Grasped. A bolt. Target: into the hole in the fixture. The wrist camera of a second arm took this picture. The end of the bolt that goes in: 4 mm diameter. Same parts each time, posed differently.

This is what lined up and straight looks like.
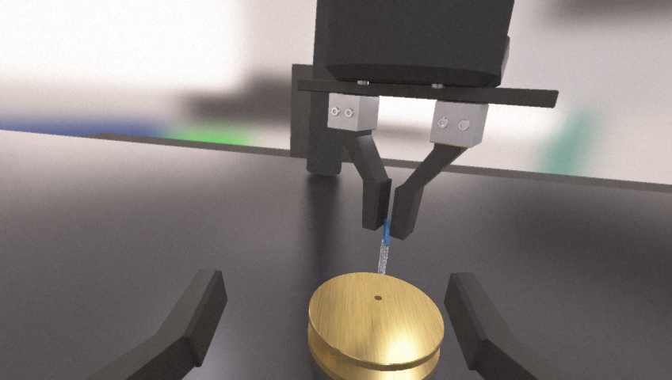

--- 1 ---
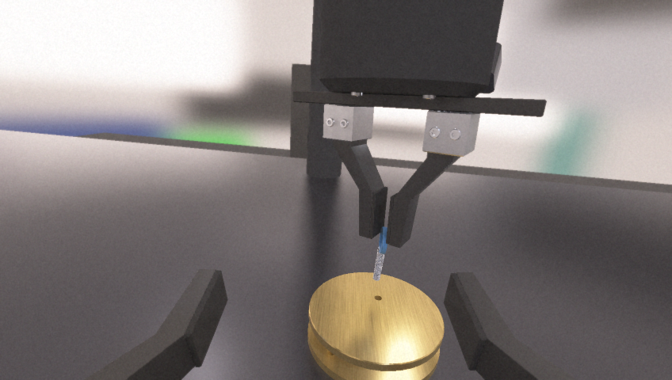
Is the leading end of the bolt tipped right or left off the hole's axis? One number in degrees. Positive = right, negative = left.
-3

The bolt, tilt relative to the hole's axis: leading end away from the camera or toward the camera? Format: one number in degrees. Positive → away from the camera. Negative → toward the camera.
1

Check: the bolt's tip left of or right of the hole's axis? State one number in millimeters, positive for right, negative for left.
-2.3
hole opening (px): [378, 297]

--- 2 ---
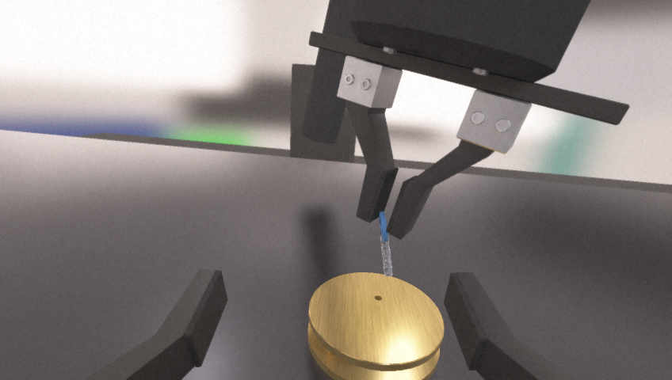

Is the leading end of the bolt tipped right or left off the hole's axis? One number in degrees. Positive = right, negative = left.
13

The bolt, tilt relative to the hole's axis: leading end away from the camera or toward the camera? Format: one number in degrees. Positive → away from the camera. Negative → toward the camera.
-5

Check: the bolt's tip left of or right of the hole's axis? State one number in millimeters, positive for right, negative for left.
3.7
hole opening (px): [378, 297]

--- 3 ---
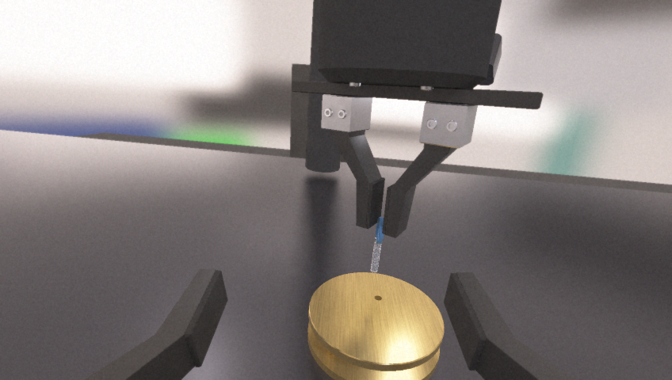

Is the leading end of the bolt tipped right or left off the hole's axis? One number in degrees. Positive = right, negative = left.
-1

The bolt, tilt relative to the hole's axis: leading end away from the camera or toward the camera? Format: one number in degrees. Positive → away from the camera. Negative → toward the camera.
-3

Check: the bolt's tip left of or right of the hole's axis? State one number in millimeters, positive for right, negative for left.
-4.1
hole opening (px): [378, 297]

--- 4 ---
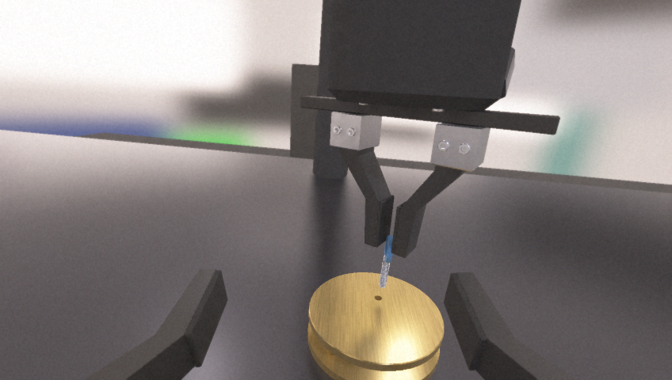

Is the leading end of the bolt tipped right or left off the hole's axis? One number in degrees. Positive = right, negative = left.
-2

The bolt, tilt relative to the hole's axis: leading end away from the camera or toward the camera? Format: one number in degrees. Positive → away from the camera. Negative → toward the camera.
5

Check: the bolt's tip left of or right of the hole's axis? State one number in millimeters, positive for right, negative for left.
1.4
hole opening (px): [378, 297]

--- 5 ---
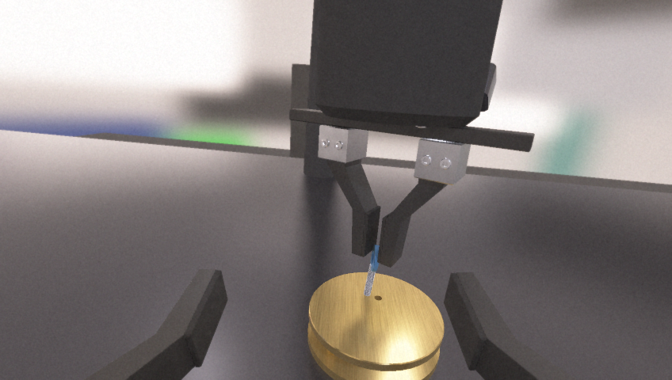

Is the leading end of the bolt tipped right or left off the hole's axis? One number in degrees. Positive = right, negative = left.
-5

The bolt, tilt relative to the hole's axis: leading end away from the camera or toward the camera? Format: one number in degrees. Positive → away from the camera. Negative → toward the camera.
3

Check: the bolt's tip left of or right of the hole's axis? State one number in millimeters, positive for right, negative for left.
-6.5
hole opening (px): [378, 297]

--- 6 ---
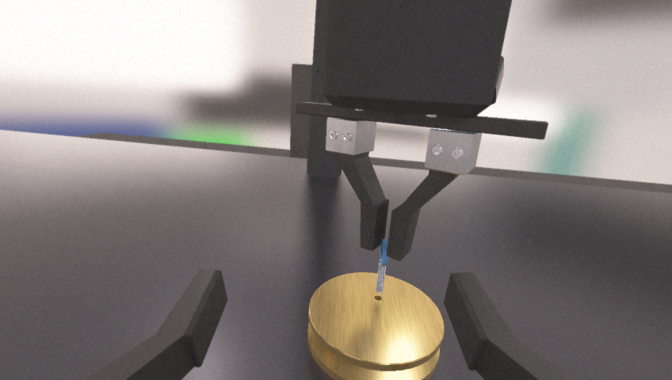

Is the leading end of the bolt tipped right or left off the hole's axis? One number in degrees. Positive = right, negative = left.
0

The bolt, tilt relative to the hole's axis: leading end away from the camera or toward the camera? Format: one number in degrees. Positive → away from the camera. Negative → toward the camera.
0

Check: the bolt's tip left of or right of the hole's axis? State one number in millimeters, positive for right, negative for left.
0.0
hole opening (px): [378, 297]

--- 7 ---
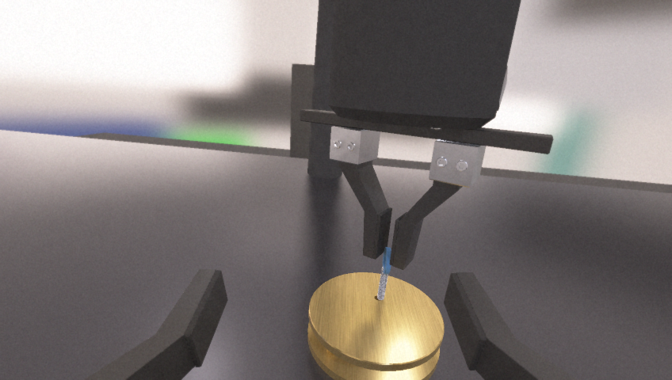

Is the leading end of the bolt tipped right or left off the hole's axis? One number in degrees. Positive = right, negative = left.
-2

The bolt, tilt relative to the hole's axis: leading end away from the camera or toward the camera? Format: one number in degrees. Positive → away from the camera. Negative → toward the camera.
1

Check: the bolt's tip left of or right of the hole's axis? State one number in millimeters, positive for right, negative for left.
1.3
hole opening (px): [378, 297]
